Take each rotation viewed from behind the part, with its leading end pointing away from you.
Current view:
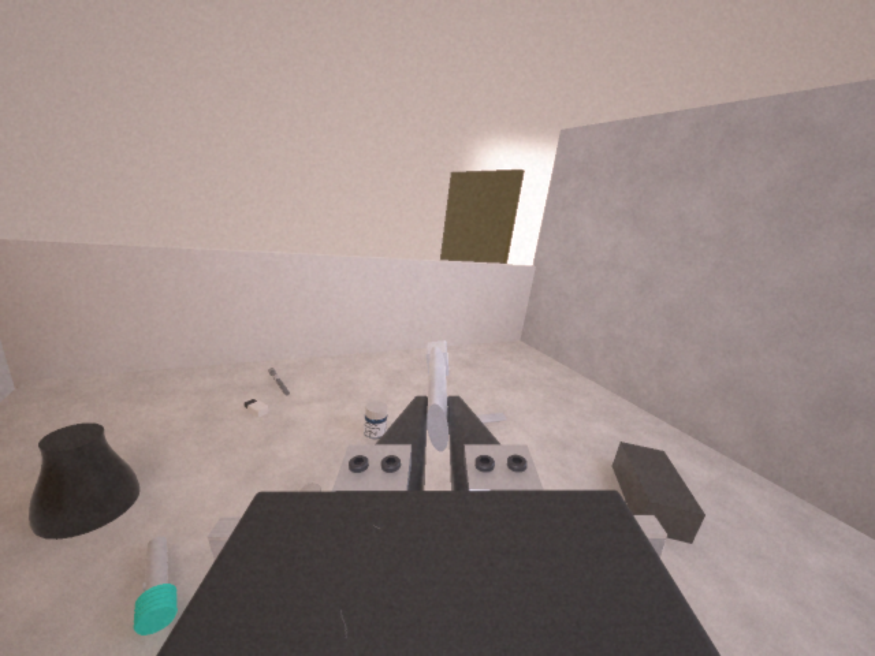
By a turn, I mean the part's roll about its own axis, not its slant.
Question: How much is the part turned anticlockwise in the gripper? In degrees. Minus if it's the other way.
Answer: 7
